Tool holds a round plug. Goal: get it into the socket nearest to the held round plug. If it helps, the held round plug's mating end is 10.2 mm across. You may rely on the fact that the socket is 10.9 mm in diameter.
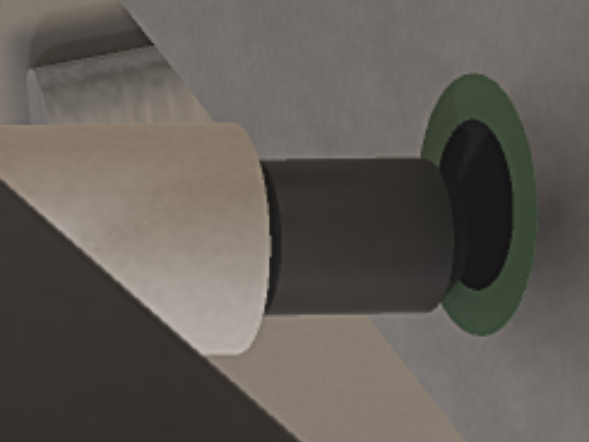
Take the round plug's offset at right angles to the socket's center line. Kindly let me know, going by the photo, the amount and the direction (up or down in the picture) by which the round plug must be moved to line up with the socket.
Up, 2 mm

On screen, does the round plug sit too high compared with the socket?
No

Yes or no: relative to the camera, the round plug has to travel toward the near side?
Yes

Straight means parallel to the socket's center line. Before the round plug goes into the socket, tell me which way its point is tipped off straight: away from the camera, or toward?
Toward

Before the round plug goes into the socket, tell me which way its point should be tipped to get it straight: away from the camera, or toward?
Away

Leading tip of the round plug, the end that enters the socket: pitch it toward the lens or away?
Away
